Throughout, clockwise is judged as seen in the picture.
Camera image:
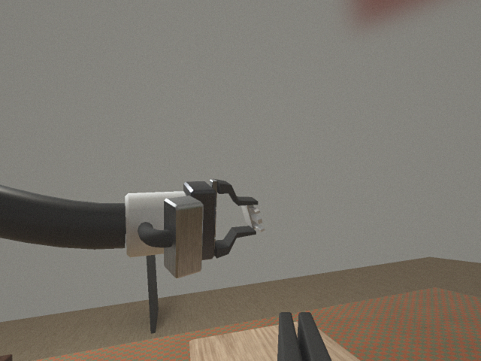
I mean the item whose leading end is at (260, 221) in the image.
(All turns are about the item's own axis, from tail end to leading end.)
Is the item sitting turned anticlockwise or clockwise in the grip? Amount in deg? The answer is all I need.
18.5 degrees anticlockwise
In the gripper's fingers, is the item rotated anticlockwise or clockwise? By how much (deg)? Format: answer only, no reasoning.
18.5 degrees anticlockwise
